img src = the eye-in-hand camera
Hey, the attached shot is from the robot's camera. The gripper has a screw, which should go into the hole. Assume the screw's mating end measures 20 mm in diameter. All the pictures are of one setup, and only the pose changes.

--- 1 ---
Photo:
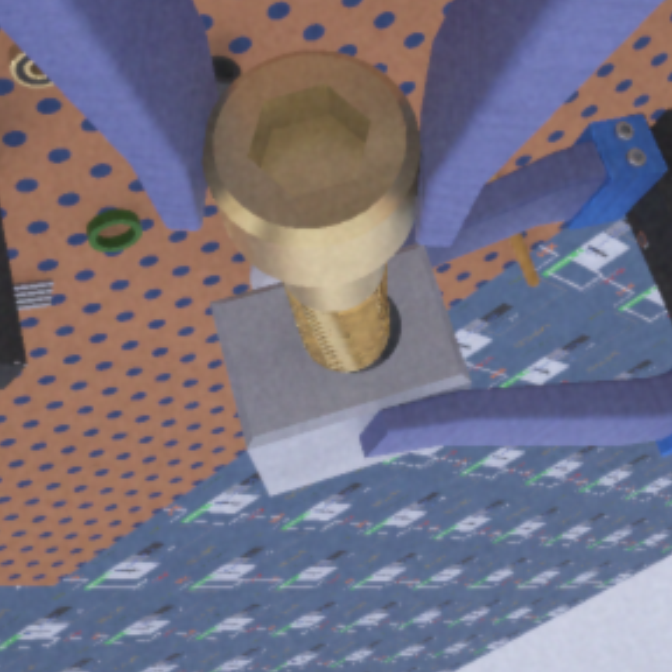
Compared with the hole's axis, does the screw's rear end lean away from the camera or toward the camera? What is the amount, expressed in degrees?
toward, 0.9°
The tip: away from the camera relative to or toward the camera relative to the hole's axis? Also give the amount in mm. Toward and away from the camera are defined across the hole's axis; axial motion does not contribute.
toward, 1 mm
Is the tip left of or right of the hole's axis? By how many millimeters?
left, 2 mm

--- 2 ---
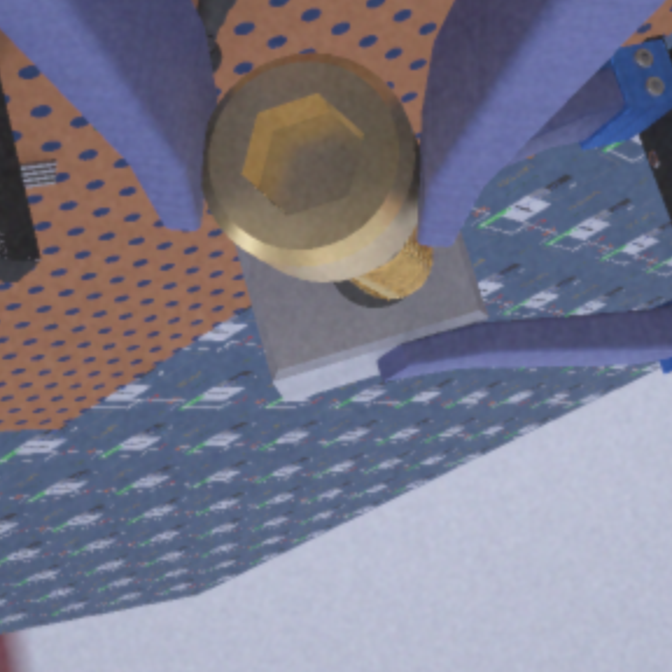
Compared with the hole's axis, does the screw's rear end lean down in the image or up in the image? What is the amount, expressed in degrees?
down, 2.9°
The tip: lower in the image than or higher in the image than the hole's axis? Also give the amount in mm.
higher, 1 mm
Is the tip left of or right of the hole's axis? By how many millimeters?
right, 4 mm

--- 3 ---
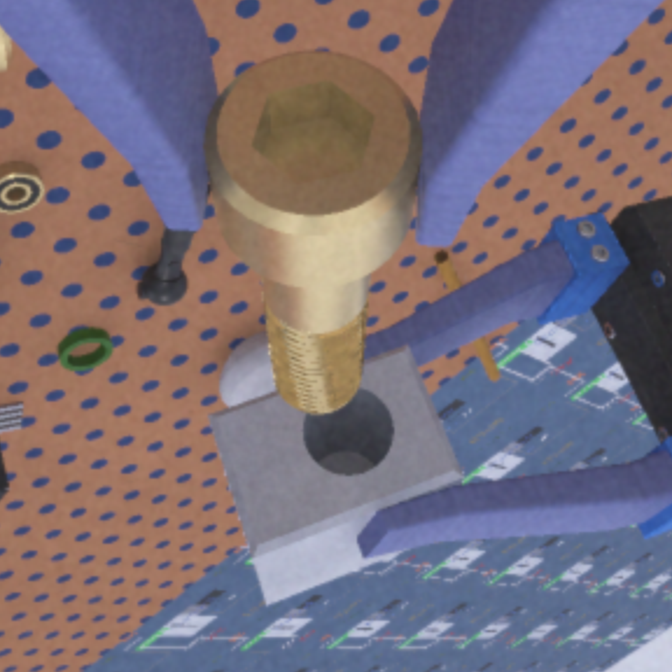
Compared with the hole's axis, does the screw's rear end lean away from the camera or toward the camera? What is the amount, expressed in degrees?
0.0°
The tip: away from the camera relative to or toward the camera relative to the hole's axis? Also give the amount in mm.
away, 6 mm
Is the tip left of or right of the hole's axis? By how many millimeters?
left, 7 mm

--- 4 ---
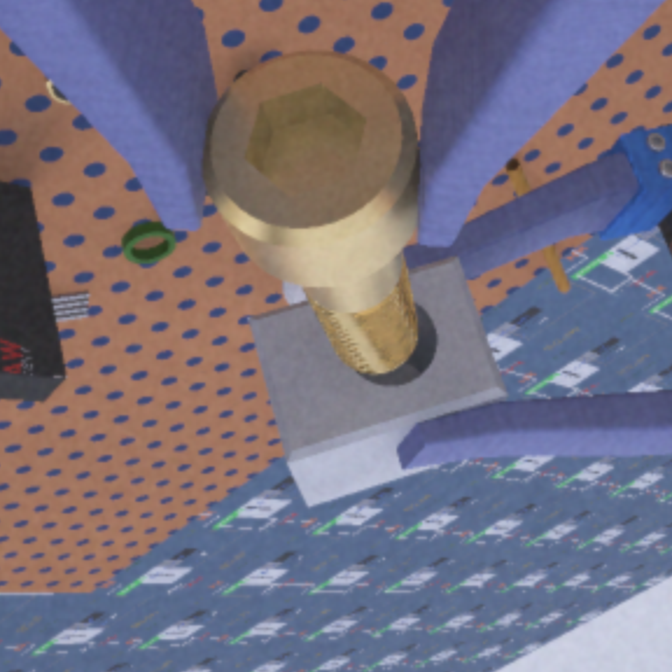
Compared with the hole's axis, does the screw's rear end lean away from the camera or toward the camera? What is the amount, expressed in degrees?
toward, 0.7°
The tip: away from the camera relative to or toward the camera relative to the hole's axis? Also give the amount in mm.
0 mm
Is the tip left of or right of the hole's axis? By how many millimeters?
left, 3 mm
